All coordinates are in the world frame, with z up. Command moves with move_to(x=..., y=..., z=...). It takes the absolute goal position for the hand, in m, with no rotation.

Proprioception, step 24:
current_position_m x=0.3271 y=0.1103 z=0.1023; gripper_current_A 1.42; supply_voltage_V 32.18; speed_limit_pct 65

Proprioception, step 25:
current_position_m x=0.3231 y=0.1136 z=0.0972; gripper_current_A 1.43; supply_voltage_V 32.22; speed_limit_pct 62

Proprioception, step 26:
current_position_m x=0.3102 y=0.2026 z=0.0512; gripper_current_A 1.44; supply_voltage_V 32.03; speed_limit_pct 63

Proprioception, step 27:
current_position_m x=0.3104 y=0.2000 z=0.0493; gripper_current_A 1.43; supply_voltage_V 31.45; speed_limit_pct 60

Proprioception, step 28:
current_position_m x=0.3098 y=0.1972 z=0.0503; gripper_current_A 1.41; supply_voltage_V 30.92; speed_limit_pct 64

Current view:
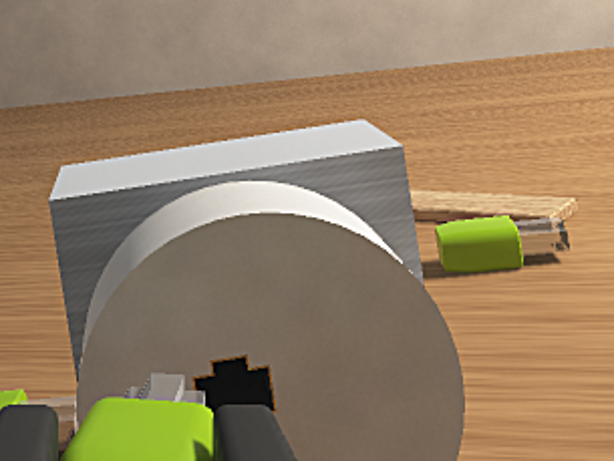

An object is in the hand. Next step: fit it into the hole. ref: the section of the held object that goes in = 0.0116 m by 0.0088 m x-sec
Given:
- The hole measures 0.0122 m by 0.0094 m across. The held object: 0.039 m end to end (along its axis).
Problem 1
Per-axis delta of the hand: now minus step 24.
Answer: x=-0.0173 y=0.0869 z=-0.0520
